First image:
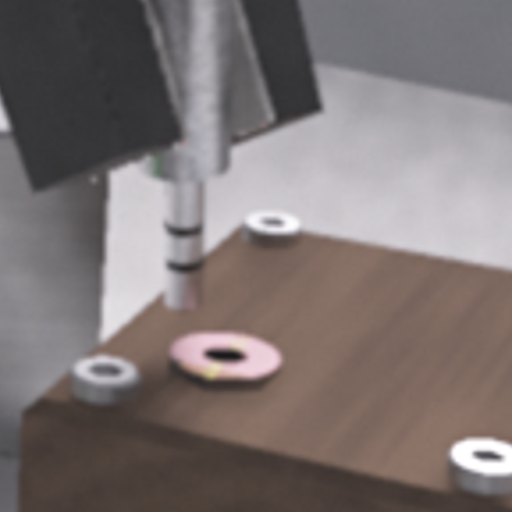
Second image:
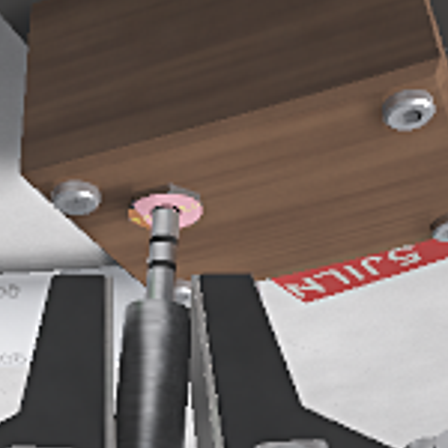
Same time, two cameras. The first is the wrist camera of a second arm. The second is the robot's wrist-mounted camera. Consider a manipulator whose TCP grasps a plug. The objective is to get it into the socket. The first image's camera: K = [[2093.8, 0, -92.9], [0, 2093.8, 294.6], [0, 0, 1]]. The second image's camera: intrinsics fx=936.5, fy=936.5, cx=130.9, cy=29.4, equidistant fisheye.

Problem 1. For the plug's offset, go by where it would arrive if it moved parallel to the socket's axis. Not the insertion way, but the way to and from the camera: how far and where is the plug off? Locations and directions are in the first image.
3.8 mm too far from the camera
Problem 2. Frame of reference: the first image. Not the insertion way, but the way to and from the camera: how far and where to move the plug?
3.8 mm closer to the camera
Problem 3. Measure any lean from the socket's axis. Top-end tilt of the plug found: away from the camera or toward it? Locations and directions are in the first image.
The top end is tilted 4.0° toward the camera.
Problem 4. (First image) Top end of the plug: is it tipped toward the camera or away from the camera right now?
toward
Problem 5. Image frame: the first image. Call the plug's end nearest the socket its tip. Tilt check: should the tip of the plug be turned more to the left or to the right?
left
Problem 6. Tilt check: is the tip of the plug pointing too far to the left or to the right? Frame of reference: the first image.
right
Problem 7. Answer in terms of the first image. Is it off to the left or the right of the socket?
left
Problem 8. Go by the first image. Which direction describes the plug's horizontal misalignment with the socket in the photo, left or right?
Left
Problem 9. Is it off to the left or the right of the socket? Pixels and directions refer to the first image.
left
